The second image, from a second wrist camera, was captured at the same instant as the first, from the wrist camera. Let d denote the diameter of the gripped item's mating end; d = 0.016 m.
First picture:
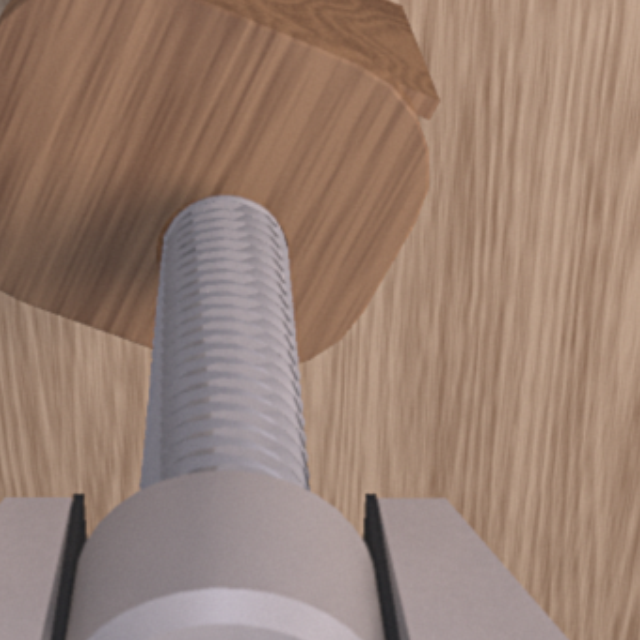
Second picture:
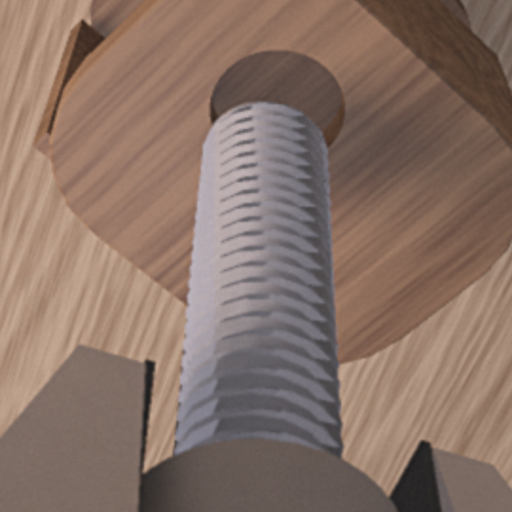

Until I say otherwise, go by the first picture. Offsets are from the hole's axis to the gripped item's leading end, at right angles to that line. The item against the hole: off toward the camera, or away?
toward the camera

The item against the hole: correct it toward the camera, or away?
away

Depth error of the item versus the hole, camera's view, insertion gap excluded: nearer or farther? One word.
nearer

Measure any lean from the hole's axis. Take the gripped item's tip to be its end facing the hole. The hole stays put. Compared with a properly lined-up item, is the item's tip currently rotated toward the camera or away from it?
The tip is rotated 3° away from the camera.

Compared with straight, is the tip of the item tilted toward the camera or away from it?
The tip is tilted 3° away from the camera.
